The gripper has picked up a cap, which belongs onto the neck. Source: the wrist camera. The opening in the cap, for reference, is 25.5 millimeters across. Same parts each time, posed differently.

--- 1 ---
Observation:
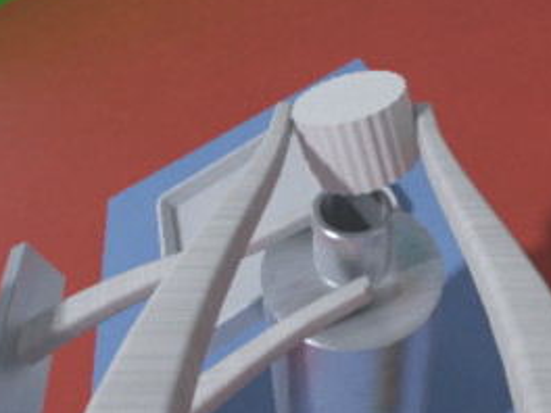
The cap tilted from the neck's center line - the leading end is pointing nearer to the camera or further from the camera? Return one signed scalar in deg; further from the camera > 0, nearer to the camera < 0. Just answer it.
-8

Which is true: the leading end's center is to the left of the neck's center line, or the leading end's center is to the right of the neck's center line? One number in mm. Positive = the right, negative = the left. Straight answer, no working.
3.5

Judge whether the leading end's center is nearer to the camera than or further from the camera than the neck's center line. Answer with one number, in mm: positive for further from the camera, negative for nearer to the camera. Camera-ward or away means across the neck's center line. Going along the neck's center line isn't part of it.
0.7

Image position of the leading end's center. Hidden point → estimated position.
[365, 159]

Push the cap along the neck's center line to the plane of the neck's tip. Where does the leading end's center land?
[364, 205]

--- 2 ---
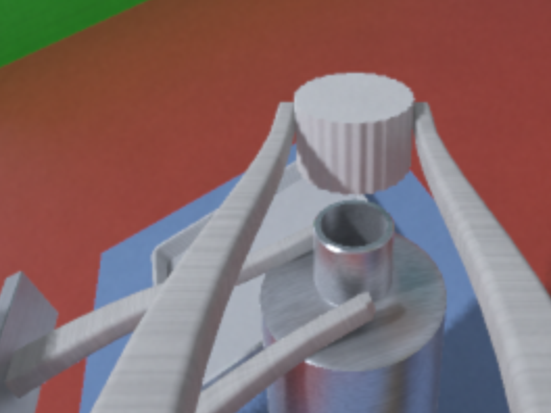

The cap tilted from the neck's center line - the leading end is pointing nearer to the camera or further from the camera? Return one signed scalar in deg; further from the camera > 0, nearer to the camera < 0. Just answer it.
0

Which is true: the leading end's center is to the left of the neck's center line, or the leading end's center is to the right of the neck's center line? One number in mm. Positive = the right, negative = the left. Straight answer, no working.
0.0

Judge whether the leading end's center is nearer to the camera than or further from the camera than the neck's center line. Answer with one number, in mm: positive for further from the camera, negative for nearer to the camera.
0.0

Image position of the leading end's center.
[353, 161]

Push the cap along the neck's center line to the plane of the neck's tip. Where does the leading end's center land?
[353, 223]

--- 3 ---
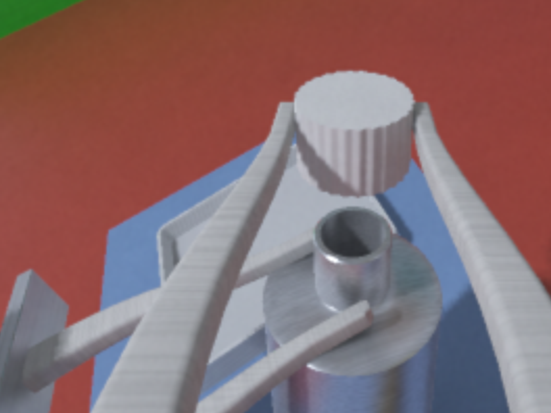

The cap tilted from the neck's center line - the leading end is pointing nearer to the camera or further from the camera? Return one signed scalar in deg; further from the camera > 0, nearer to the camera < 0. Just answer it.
0

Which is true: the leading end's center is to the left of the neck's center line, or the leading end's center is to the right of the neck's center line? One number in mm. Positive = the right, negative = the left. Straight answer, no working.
0.3

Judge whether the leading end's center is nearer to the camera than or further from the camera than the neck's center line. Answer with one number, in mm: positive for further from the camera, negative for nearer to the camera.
0.2

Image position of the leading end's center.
[353, 160]

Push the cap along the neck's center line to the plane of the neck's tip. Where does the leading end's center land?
[353, 232]

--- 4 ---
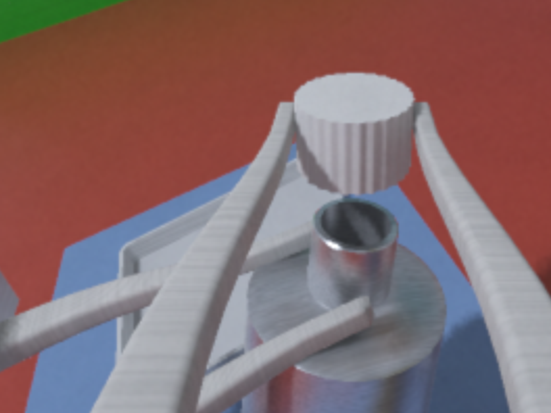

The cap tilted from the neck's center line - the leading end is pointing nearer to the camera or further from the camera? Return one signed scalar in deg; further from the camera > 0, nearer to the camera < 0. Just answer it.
3

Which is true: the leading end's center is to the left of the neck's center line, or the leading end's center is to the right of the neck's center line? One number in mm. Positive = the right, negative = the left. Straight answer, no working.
-2.5

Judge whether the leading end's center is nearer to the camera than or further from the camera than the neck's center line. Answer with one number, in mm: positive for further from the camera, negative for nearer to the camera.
6.9

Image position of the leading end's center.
[353, 161]

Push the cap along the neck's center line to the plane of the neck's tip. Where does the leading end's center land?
[348, 206]
